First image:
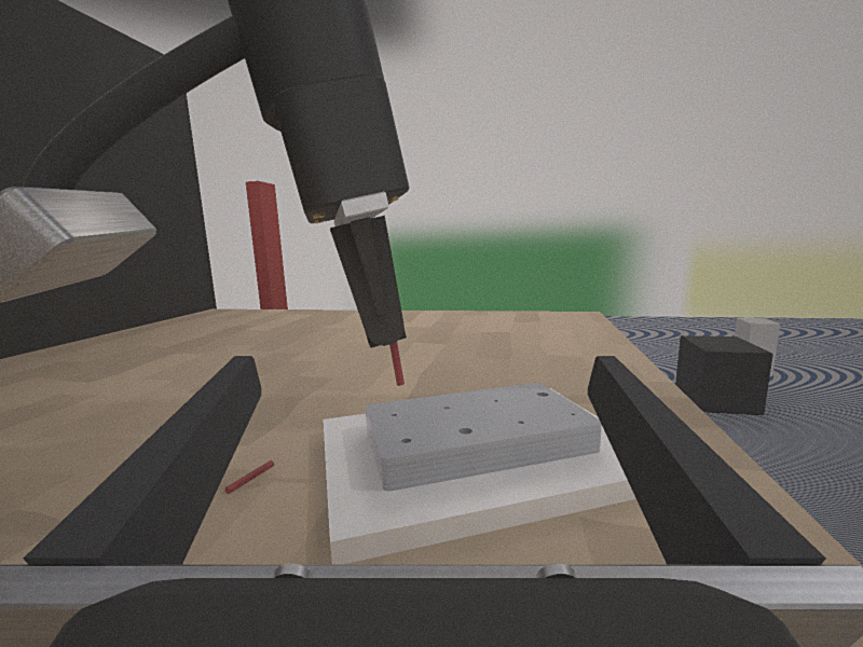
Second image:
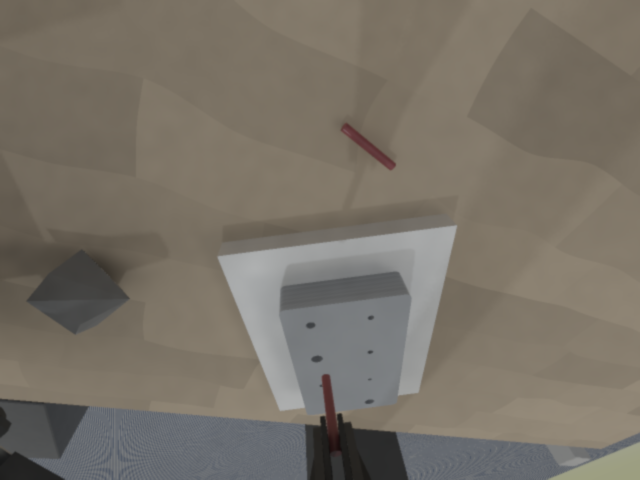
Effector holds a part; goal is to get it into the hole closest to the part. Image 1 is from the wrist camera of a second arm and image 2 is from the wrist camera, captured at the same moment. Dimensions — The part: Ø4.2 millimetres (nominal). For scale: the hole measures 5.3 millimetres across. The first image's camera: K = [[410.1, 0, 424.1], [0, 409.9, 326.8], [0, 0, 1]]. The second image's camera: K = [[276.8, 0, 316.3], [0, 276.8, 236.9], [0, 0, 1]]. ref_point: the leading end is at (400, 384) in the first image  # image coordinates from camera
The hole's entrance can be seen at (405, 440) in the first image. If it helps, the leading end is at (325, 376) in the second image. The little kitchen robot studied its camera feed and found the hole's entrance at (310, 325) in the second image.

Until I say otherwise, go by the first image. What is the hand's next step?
Swing the part's rear end 7° to the right, pivoting on its leading end. Shift the part 1.4 mm to the right and 5.1 mm nearer to the camera. Then slide it straight in.
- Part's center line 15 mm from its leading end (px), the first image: (395, 356)
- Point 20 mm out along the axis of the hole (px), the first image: (404, 404)
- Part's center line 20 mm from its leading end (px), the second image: (331, 422)
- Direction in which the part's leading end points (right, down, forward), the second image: [-0.09, -0.47, 0.88]
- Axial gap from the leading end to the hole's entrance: 29.2 mm
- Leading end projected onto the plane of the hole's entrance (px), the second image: (320, 323)
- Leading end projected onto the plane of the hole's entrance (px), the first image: (403, 436)
